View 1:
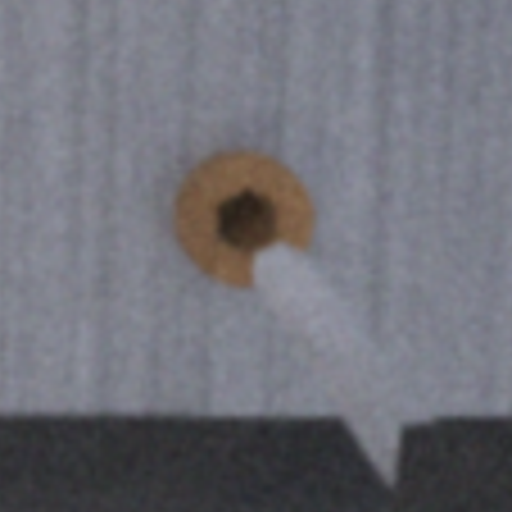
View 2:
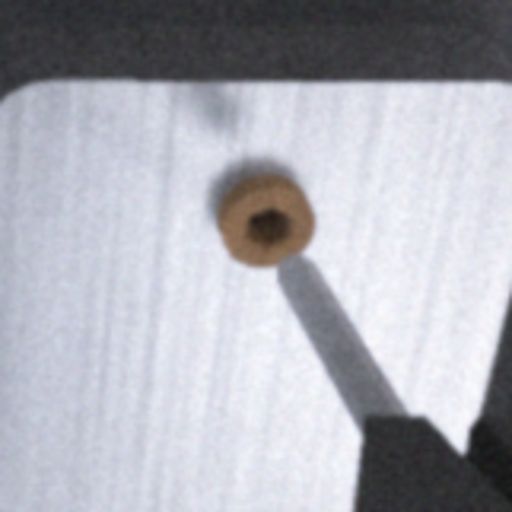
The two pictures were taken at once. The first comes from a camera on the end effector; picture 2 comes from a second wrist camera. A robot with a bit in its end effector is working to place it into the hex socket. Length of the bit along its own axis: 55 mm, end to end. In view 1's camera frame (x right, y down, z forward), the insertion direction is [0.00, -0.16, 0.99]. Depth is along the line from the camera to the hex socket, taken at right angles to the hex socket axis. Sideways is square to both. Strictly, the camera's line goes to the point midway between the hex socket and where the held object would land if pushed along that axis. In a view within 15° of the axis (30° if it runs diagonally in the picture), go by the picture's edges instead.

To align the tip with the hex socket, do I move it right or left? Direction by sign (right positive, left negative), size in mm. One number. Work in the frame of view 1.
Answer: +0.2
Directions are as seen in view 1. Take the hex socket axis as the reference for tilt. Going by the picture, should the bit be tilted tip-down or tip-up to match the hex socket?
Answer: tip-down
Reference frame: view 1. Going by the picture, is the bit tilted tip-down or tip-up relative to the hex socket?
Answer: tip-up
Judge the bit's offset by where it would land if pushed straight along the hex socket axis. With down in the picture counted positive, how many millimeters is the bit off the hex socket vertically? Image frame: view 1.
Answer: 1.2 mm
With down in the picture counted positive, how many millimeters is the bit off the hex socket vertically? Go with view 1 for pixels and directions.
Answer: 1.2 mm
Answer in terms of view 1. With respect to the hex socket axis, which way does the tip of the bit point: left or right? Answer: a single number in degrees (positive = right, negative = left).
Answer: -1
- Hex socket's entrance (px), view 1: [248, 222]
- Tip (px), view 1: [278, 268]
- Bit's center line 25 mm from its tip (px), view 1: [392, 426]
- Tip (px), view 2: [294, 270]
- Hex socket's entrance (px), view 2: [269, 229]
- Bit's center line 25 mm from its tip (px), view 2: [367, 395]
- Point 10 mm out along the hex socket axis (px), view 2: [291, 281]
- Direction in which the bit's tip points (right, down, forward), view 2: [0.01, -0.38, 0.93]
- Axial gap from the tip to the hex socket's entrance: 9.8 mm
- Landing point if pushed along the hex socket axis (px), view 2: [272, 219]
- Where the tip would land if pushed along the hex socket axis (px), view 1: [244, 238]
